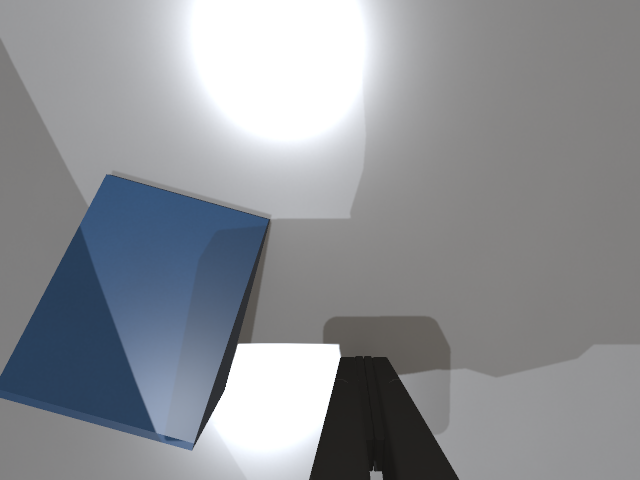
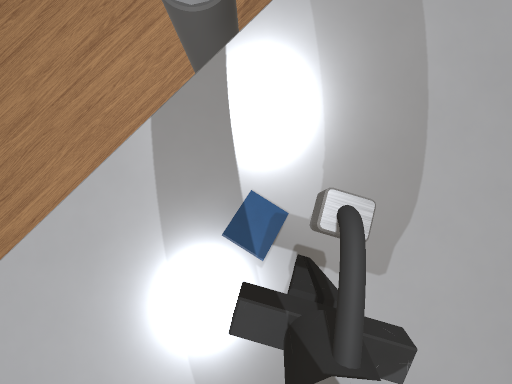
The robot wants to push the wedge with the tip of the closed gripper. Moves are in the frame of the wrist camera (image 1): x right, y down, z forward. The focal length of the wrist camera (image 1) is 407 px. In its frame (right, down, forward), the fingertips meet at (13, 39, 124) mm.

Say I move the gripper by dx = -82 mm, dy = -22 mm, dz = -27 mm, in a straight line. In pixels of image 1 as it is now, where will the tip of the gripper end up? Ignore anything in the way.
(31, 313)

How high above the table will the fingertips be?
31 mm

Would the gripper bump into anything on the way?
Yes.

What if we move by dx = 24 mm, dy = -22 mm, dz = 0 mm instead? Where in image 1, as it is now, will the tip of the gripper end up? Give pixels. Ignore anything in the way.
(442, 295)

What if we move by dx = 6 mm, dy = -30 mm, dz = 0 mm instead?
(383, 269)
